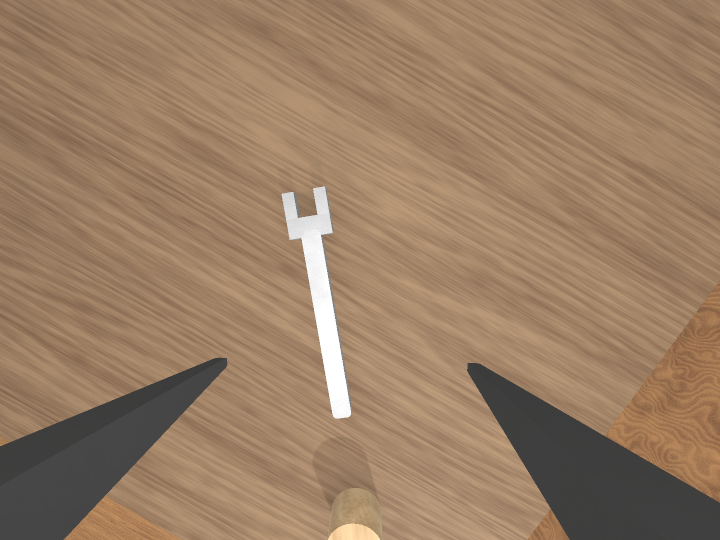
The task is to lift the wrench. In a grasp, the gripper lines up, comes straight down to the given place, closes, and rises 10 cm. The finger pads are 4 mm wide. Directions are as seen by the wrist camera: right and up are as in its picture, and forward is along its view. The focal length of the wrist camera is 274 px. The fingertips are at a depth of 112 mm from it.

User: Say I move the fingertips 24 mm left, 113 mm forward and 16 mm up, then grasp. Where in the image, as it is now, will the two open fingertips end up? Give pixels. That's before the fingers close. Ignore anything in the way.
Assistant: (264, 296) and (383, 297)

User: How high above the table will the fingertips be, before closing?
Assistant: 5 mm

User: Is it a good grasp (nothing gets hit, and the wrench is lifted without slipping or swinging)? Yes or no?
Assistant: Yes

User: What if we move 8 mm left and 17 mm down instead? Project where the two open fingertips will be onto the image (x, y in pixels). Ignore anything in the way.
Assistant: (207, 401) and (447, 408)

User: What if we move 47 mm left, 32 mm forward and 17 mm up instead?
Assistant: (166, 308) and (351, 311)
